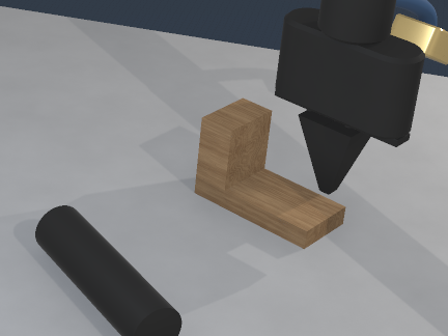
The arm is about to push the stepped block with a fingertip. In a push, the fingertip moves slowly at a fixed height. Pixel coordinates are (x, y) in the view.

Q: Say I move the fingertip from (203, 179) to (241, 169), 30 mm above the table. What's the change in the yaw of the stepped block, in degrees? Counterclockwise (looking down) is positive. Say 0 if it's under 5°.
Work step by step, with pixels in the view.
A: In the view, it goes mostly right.
The center of mass is at (252, 172). Projected to the push's height, it's at (253, 164).
The push's line passes through the center of mass.
Pushing right, through the center of mass, slides it with almost no turn.
Answer: 0
